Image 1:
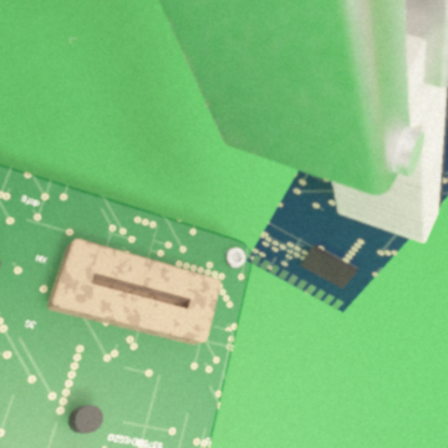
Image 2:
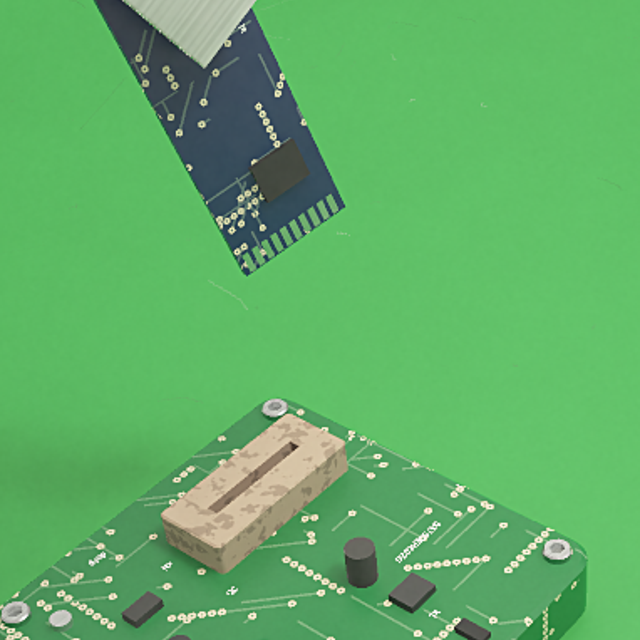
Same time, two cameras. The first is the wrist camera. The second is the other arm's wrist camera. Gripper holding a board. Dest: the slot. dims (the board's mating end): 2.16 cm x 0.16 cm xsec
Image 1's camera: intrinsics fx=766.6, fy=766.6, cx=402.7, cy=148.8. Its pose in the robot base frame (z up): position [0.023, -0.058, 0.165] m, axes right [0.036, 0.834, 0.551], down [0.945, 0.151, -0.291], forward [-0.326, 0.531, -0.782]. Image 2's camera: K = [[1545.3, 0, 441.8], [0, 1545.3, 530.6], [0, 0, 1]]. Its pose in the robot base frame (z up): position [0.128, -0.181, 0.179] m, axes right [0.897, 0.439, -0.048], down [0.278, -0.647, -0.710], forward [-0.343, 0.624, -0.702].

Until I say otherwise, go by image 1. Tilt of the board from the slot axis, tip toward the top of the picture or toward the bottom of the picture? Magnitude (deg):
17° down

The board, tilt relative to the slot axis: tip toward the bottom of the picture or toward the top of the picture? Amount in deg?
17° down

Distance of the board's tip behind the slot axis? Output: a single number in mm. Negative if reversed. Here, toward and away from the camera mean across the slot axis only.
15

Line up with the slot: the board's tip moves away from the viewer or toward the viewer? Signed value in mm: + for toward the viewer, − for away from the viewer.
15

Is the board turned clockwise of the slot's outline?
Yes.

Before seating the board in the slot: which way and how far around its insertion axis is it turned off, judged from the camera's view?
clockwise 18°

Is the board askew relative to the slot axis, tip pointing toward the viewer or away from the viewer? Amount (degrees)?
1° away
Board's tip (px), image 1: (296, 284)
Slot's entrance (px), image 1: (142, 291)
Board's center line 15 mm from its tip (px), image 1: (320, 250)
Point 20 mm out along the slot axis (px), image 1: (170, 277)
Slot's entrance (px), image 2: (254, 476)
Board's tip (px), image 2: (294, 240)
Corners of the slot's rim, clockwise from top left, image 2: (207, 508), (289, 441), (299, 446), (217, 513)
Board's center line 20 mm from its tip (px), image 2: (246, 145)
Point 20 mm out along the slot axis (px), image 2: (239, 393)
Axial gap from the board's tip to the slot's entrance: 42 mm
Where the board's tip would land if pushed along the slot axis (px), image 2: (319, 422)
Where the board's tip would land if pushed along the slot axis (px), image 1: (219, 310)
